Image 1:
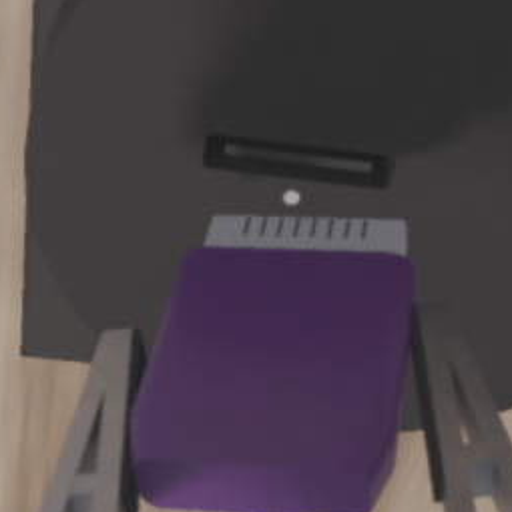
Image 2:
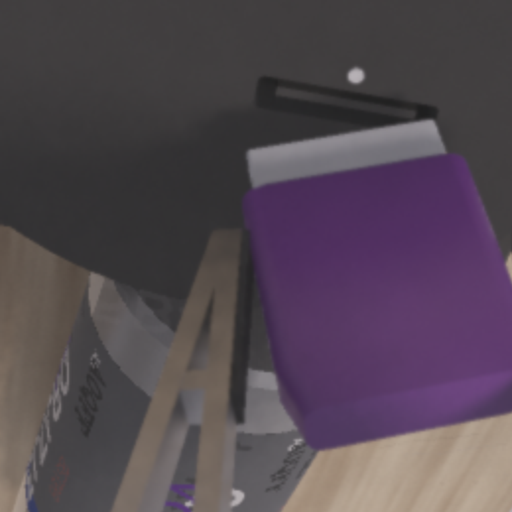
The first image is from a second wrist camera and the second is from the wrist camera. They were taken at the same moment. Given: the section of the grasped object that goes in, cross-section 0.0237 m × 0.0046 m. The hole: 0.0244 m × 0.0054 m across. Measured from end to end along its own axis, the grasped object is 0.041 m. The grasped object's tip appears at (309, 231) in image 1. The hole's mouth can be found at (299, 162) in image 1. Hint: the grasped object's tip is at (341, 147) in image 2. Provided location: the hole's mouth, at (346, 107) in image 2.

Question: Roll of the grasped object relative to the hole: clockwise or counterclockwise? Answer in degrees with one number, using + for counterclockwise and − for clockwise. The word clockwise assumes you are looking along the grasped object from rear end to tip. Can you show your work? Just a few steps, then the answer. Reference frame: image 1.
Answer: Across its tip, its midline runs from (214, 228) to (406, 234)
Matched to the hole, that would run from (215, 208) to (403, 254)
So it's rolled about 16° counterclockwise
Answer: 16

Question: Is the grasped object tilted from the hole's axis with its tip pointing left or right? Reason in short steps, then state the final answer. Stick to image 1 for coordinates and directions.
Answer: Tip at (309, 231)
30 mm back along its center line: (269, 410)
If it were straight, that would be at (322, 416)
The difference has a component of 53.3 px left
At about 9.51 px/mm, that's 53.3 / 9.51 = 5.6 mm
Its rear end leans asin(5.6 / 30) = 11° that way, so its tip points right
Answer: right

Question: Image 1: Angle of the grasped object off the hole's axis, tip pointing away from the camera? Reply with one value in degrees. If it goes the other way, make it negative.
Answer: 2

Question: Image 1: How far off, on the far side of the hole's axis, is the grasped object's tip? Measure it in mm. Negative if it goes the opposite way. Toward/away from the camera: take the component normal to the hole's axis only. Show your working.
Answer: Image 1: tip at (309, 231), hole at (299, 162)
Image 2: tip at (341, 147), hole at (346, 107)
Let g be the gap along the axis, d the offset away from image 1's camera, and s the offset to the right in image 1
s ≈ 0.6 mm
In image 1 it looks 8.4 mm out along the axis: 0.6 g + 0.8 d = 8.4
In image 2 it looks 5.0 mm out along the axis: 0.63 g - 0.78 d + 0.02 s = 5.0
Solving: g = 10.8 mm, d = 2.4 mm
Answer: 2.4
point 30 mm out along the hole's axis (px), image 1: (311, 328)
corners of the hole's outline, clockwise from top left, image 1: (206, 132), (397, 157), (387, 190), (201, 167)
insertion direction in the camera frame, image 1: [-0.02, -0.73, 0.68]
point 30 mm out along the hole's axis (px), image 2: (348, 271)
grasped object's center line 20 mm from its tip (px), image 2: (375, 263)
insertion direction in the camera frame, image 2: [-0.02, -0.73, 0.68]
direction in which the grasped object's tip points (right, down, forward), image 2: [-0.21, -0.73, 0.65]
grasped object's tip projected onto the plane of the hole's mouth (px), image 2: (341, 93)
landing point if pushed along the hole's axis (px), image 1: (305, 176)

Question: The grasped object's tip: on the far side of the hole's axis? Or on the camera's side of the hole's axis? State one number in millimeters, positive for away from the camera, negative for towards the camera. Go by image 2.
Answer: -2.3
